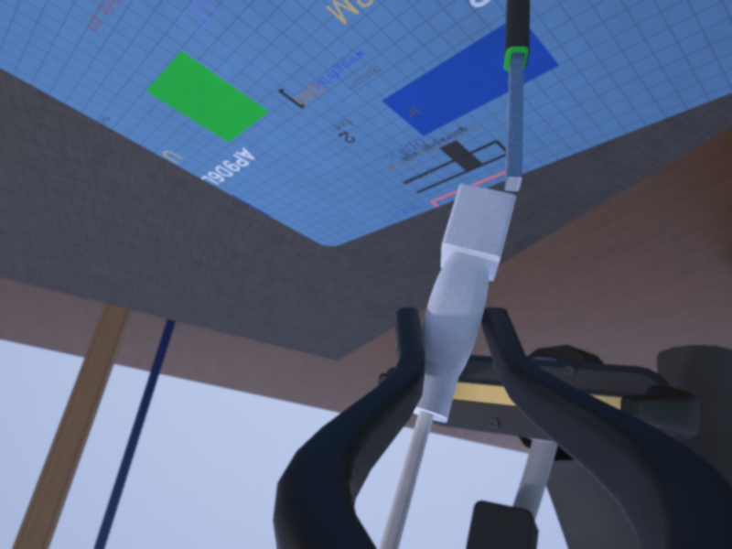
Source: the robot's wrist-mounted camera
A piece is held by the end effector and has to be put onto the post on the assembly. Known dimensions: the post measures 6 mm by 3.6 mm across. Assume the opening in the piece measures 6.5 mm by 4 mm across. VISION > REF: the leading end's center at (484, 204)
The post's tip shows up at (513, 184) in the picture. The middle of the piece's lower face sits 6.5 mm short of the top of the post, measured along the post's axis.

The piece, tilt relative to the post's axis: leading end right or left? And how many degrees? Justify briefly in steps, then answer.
Leading end at (484, 204)
50 mm back along its center line: (430, 400)
If it were straight, that would be at (474, 406)
The difference has a component of 45.2 px left
At about 4.75 px/mm, that's 45.2 / 4.75 = 9.5 mm
Its back end leans asin(9.5 / 50) = 11° that way, so its leading end points right
So: Right, 11°
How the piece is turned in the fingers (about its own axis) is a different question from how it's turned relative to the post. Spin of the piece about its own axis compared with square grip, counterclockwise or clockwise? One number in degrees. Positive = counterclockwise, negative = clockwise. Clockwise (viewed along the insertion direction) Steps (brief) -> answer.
Across its leading end, its midline runs from (458, 198) to (512, 210)
Square in the fingers, that would run from (458, 197) to (511, 212)
So it's rolled about 7° counterclockwise
So: +7
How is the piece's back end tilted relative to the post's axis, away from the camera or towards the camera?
Away
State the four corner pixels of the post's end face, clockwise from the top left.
(507, 176), (522, 177), (518, 191), (504, 190)
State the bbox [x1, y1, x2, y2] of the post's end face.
[504, 176, 522, 191]
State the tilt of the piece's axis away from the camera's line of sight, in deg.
61°
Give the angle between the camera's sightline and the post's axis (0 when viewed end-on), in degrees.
54°
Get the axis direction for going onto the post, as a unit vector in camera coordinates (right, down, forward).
[0.14, -0.90, 0.42]
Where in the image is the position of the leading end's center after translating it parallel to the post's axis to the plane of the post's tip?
(486, 182)
